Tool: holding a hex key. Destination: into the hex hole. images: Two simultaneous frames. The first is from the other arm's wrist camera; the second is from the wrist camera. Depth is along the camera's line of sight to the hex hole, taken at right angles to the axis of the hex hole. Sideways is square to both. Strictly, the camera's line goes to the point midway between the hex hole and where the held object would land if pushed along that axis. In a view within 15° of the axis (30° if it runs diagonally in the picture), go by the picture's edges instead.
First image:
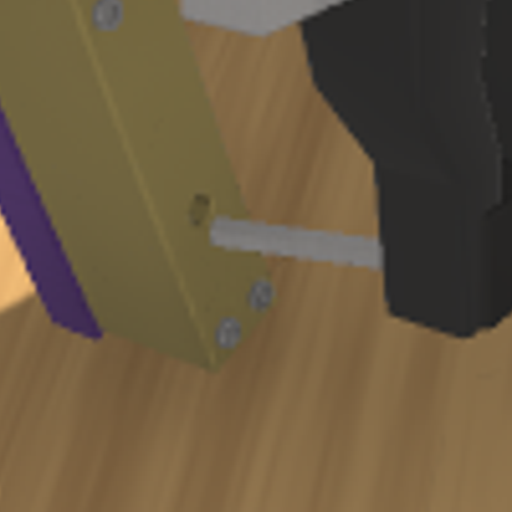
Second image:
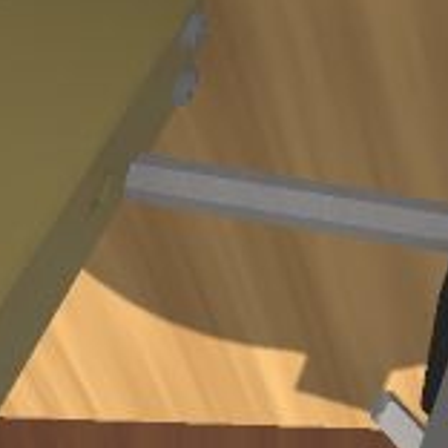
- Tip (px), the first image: [216, 231]
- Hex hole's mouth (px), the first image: [201, 210]
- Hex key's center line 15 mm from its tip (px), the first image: [304, 243]
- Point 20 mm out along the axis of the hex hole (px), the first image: [307, 244]
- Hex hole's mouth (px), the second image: [100, 196]
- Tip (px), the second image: [131, 175]
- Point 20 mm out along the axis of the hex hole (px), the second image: [291, 253]
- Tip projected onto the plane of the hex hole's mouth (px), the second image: [116, 171]
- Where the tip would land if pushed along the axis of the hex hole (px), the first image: [208, 228]
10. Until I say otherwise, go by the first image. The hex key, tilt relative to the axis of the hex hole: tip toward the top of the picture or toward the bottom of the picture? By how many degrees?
9 degrees down
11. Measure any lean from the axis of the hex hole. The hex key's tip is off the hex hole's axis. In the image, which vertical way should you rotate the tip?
Up
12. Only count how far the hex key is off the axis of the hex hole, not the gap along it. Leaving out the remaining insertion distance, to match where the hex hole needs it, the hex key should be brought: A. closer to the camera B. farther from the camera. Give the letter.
A
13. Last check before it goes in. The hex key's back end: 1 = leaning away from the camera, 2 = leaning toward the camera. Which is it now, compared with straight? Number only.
1
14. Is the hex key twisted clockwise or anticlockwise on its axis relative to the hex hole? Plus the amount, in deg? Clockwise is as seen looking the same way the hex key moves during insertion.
Unclear from this view: somewhere between 34 degrees clockwise and 3 degrees anticlockwise. A closer look or another angle would help.
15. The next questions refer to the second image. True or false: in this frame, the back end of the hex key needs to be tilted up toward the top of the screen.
False
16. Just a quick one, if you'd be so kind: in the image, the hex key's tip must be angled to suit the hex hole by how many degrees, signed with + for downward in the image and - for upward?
-7°
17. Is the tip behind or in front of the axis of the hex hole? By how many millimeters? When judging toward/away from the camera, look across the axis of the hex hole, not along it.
2.4 mm behind
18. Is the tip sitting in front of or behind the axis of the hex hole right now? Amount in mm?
2.4 mm behind
